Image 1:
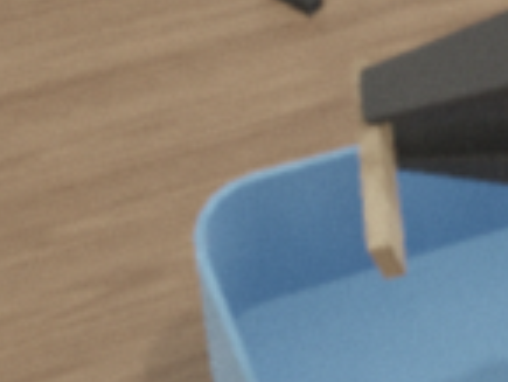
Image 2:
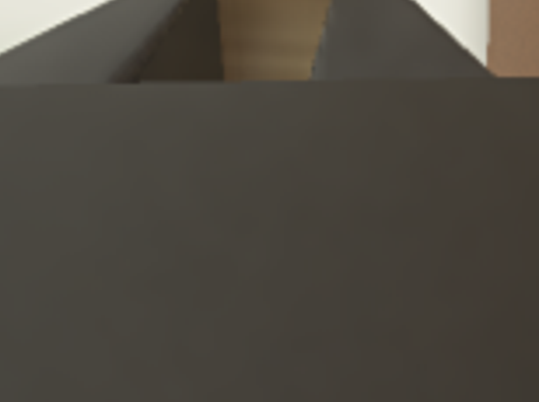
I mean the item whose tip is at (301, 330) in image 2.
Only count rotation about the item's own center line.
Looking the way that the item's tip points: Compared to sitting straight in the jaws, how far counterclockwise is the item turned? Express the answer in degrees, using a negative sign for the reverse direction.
-11.6
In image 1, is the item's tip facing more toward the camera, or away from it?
toward
